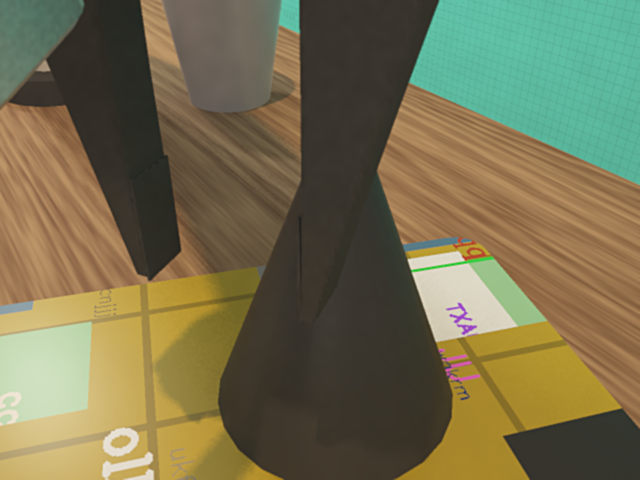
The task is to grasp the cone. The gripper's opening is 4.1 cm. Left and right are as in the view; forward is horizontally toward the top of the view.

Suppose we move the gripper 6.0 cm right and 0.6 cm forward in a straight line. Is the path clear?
No
